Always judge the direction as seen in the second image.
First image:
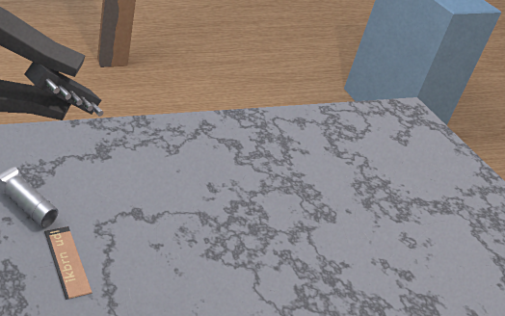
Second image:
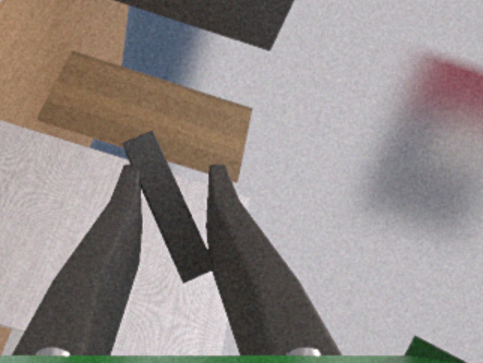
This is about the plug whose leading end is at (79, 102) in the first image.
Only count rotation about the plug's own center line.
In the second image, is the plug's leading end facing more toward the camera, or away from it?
away
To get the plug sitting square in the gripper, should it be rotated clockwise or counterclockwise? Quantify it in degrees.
clockwise, 24 deg
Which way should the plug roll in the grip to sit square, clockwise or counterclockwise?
clockwise
